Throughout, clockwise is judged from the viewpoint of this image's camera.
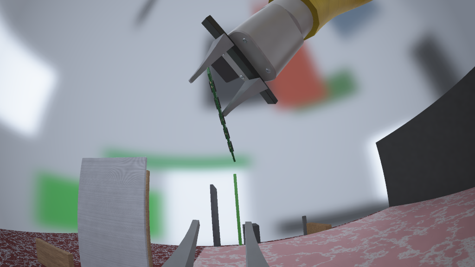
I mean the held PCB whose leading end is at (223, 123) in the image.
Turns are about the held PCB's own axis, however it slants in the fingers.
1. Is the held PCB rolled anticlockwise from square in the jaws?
No
